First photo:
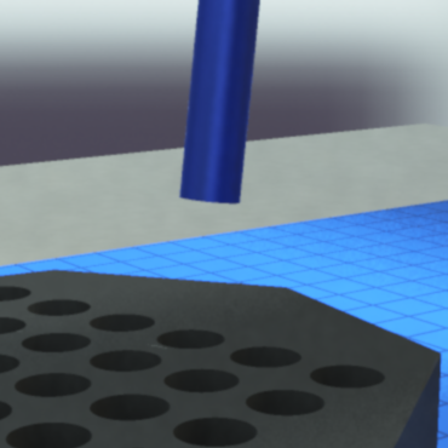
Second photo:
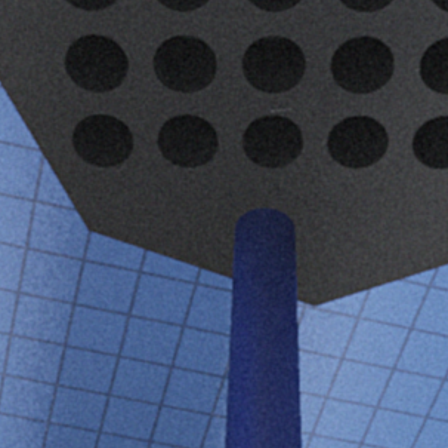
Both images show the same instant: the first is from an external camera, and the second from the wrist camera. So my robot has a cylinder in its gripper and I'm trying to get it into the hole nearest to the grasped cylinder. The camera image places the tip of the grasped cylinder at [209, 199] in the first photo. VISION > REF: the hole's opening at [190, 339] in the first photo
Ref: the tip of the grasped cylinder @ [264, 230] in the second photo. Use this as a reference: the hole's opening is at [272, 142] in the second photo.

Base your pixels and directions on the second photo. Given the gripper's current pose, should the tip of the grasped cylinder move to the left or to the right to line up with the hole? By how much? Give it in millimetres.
Right, 1.5 mm
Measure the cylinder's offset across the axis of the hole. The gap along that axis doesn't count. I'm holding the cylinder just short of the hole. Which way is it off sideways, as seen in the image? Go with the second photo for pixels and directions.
Left.
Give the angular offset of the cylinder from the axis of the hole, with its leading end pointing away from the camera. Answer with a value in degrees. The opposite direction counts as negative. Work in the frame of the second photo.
-8
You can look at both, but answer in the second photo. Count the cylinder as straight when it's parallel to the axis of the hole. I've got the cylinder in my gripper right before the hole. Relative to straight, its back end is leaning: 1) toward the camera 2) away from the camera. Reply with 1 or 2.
2
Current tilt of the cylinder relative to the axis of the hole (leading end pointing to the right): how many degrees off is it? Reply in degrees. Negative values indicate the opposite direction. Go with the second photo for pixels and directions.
1
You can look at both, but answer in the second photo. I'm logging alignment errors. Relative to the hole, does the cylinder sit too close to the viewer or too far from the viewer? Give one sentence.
It sits too far from the viewer.
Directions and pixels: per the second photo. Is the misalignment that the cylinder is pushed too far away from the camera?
Yes
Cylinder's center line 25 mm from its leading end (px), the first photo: [225, 37]
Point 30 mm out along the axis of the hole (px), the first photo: [190, 150]
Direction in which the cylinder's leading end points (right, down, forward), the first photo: [-0.10, 0.98, 0.14]
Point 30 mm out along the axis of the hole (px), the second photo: [275, 245]
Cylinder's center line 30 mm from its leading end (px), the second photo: [263, 395]
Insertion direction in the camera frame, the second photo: [0.00, -0.45, 0.89]
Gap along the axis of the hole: 22.1 mm
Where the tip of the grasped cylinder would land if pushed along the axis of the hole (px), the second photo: [264, 156]
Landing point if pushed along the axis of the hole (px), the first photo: [209, 336]
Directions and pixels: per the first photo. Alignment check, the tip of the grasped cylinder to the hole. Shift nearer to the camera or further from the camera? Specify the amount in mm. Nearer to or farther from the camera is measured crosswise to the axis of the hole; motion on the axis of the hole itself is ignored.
Nearer, 1.3 mm
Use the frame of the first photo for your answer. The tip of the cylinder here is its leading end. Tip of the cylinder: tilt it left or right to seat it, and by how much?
Right by 6°
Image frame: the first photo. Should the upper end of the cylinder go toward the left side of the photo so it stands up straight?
Yes
